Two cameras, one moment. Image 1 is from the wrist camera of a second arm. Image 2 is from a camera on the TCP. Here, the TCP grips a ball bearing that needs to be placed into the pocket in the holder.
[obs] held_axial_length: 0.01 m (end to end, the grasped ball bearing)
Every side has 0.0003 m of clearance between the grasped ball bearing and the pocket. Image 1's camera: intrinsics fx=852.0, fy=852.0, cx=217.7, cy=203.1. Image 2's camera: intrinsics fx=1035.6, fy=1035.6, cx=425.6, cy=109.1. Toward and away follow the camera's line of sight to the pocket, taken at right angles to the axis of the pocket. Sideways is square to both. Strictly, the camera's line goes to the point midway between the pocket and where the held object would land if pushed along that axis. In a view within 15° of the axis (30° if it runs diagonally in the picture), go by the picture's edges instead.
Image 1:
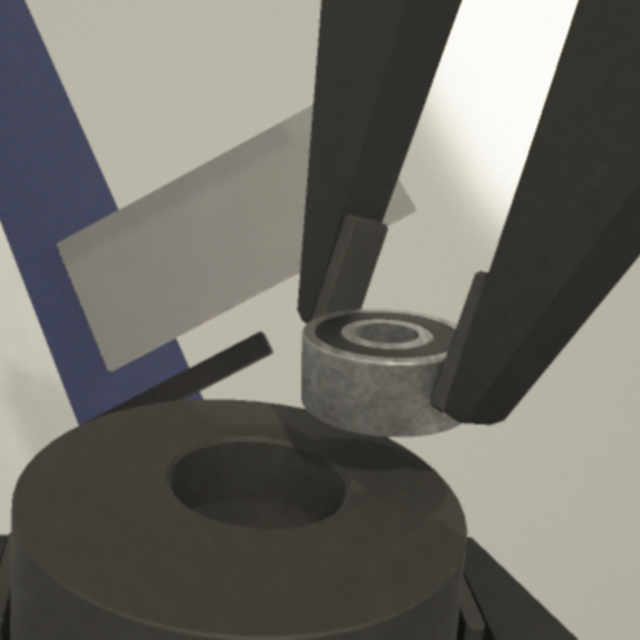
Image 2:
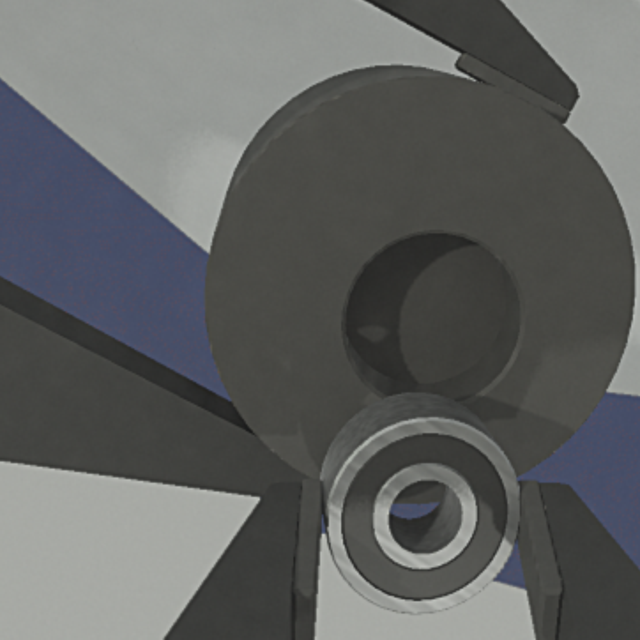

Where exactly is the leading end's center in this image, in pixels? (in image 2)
[411, 483]

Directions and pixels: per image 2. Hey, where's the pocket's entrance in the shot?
[434, 321]

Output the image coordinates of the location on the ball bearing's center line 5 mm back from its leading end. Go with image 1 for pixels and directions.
[385, 366]

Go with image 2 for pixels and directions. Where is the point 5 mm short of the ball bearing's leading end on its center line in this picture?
[418, 500]

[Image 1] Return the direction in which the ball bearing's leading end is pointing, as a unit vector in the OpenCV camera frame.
[0.01, 0.99, 0.17]

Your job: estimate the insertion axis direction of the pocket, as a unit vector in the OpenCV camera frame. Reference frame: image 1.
[-0.05, 0.98, 0.18]

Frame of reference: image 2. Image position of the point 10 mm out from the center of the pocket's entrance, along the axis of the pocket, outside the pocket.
[446, 344]

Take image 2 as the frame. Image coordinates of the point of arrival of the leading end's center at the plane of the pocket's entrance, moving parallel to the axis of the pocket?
[402, 453]

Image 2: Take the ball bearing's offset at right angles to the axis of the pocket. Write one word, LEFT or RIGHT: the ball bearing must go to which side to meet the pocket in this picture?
RIGHT

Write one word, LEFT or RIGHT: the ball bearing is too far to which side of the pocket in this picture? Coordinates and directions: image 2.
LEFT

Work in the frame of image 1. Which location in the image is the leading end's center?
[384, 400]

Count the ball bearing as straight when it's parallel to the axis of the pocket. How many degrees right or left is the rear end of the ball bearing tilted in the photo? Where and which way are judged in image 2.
3° right.

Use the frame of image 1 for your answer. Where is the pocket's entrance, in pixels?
[258, 477]

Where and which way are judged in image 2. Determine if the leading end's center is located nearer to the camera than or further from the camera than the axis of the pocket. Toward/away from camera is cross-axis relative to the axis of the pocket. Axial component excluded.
Further

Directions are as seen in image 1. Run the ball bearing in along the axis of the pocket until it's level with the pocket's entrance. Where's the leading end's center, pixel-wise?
[378, 463]

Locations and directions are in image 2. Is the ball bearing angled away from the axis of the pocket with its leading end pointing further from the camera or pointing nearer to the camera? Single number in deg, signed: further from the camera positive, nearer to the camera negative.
2

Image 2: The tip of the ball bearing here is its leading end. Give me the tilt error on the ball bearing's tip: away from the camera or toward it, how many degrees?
Away from the camera, 2°

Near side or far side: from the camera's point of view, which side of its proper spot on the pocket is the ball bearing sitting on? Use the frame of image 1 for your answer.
Far side

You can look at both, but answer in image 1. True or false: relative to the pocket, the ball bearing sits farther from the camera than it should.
True
